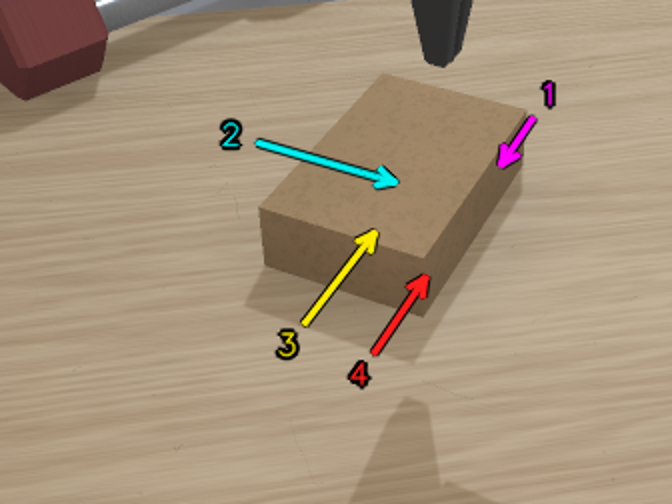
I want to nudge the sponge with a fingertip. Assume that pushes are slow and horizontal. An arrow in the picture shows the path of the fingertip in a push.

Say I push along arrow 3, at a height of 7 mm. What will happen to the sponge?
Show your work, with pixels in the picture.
The push goes from [304, 323] to [374, 233].
In the picture, it goes mostly up.
The center of mass is at [400, 184]. Projected to the push's height, it's at [401, 198].
The push's line passes through the center of mass.
Pushing up, through the center of mass, slides it with almost no turn.
Answer: It slides along with almost no turn.
